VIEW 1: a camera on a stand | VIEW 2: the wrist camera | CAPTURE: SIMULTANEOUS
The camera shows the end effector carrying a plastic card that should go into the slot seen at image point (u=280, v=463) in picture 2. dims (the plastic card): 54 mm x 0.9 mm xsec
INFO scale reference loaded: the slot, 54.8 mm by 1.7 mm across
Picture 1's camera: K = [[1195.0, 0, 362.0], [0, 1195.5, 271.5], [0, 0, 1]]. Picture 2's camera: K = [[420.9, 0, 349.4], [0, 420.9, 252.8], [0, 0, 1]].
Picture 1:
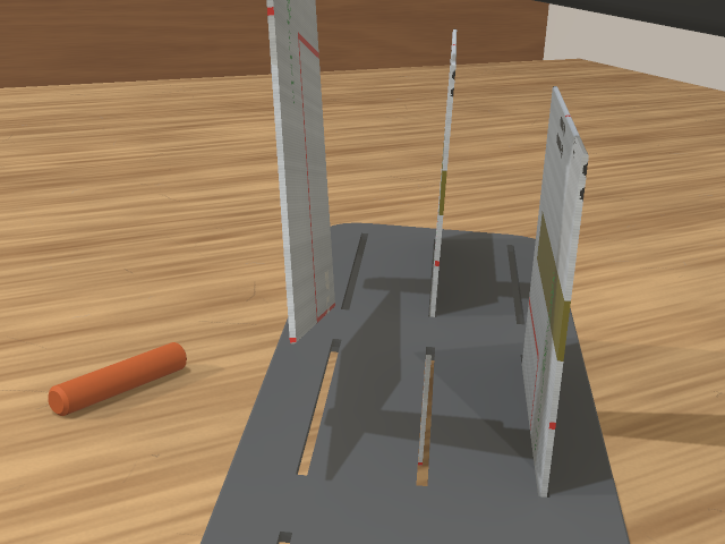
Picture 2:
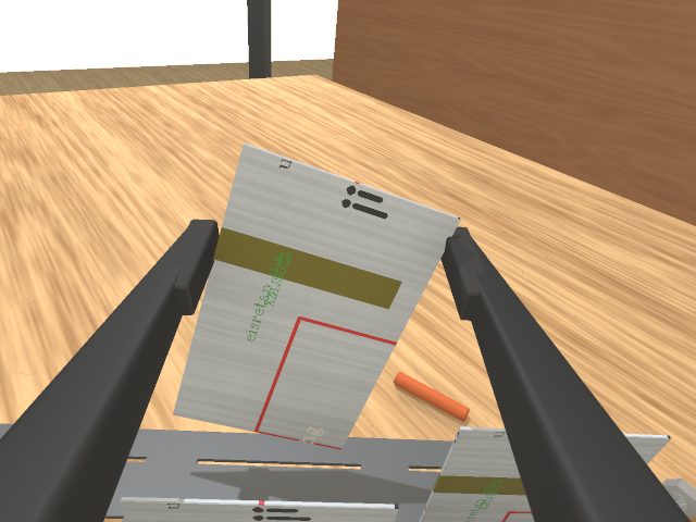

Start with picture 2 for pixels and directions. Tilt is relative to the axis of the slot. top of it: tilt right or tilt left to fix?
left
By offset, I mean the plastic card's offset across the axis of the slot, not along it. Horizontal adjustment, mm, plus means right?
6.3 mm
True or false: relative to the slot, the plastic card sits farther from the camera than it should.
True
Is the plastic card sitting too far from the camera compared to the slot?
Yes
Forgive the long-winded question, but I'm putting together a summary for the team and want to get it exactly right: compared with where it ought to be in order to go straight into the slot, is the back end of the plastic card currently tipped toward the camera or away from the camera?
Away
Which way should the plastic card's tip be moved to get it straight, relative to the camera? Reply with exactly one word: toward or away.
away
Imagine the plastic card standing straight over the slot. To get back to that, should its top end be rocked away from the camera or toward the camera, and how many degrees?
Toward the camera, 6 degrees.
